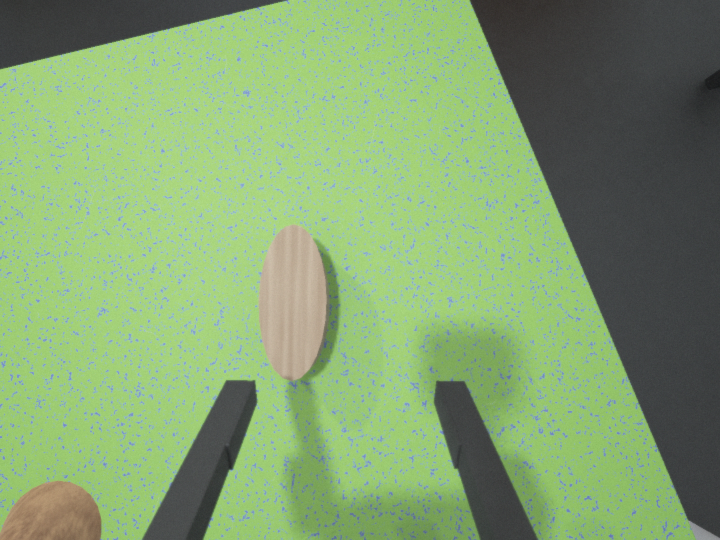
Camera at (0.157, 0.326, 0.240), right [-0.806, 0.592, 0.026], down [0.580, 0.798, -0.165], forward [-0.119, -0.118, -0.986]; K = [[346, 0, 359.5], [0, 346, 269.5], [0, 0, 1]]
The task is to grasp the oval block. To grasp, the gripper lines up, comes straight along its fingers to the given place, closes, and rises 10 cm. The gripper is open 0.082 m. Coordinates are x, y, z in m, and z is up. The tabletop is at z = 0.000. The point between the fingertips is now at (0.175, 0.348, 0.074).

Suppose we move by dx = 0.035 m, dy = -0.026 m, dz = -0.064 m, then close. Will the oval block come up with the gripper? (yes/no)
no

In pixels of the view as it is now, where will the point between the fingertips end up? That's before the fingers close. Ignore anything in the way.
(280, 372)

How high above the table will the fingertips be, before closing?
0.010 m

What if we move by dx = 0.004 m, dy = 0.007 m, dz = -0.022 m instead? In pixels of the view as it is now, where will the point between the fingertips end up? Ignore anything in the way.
(348, 400)

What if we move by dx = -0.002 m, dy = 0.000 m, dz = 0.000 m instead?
(349, 389)

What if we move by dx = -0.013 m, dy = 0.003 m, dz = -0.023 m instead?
(370, 371)

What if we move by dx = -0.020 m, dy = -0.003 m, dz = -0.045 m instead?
(371, 353)
